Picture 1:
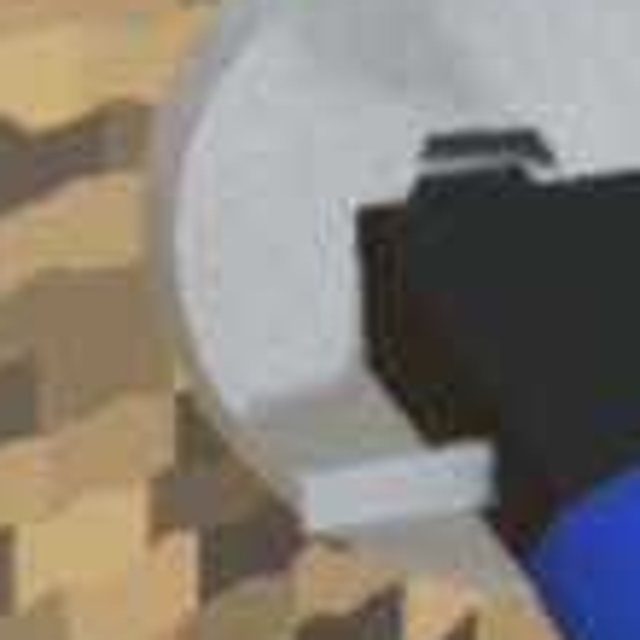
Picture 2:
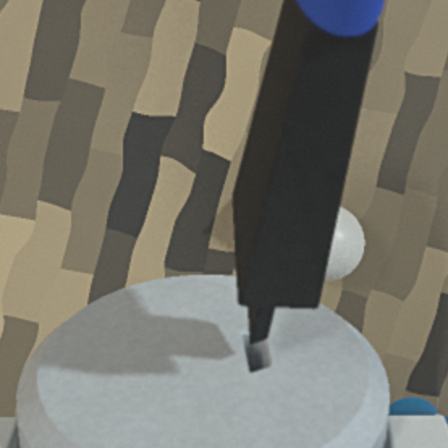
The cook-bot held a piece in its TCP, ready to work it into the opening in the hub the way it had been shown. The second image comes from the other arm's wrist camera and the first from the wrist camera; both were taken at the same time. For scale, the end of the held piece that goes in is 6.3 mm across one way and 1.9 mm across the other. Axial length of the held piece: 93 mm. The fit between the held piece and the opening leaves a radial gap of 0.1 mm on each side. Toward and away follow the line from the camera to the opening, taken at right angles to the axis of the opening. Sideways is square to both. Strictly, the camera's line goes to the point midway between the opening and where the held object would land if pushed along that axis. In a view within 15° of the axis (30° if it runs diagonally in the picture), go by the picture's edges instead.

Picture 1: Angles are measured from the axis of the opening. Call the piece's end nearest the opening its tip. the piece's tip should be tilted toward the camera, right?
yes
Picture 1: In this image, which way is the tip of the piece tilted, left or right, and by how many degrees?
Left, 16 degrees
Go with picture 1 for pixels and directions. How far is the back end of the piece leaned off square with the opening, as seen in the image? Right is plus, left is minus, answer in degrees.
16°
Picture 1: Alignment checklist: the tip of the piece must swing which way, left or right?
right
